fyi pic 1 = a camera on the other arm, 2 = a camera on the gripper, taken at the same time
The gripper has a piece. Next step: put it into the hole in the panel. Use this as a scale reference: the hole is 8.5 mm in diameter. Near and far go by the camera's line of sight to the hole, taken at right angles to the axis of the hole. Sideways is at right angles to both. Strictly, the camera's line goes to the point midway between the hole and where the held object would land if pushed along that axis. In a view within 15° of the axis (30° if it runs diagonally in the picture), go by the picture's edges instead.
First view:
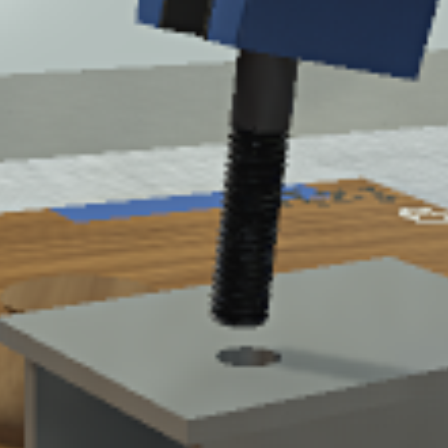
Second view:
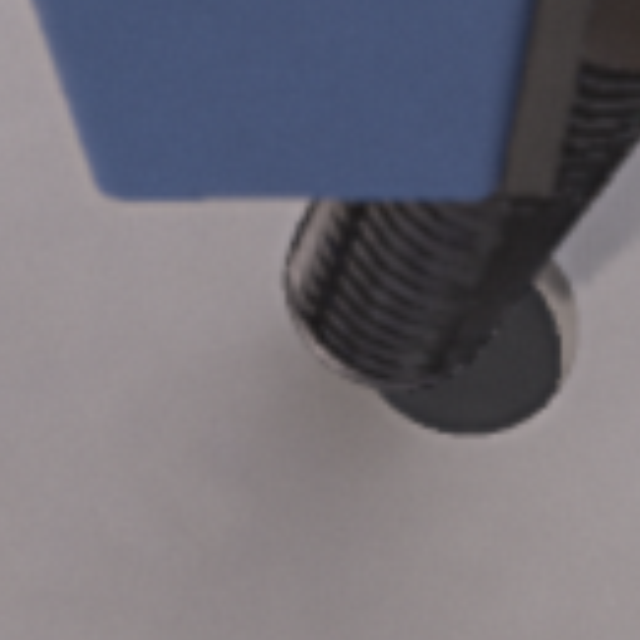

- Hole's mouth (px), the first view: [248, 356]
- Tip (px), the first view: [238, 317]
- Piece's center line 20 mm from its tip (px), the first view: [254, 172]
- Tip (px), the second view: [387, 290]
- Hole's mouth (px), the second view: [465, 324]
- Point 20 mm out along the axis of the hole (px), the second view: [571, 118]
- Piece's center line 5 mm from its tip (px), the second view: [423, 236]
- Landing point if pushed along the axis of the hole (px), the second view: [370, 329]
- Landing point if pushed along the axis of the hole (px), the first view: [237, 349]
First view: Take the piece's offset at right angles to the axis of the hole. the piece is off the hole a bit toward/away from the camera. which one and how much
away, 3.2 mm
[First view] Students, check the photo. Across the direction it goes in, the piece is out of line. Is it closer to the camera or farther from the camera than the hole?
Farther
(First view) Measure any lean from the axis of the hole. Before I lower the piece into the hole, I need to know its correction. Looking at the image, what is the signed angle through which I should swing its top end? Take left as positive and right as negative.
5°
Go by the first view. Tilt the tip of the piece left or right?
Right
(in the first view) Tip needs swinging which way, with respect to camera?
Toward the camera.
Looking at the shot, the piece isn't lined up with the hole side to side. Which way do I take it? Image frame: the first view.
Right
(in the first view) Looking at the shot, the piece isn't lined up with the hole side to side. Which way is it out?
Left
